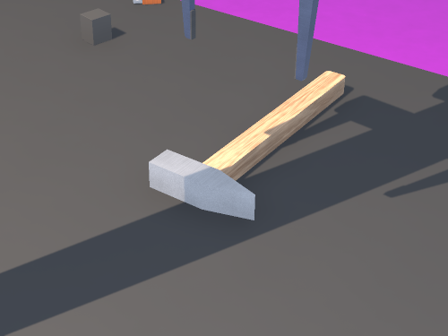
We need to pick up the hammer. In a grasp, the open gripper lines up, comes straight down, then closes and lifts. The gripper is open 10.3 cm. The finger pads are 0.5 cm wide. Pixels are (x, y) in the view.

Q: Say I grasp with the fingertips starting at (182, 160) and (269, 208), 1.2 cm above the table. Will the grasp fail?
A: No.
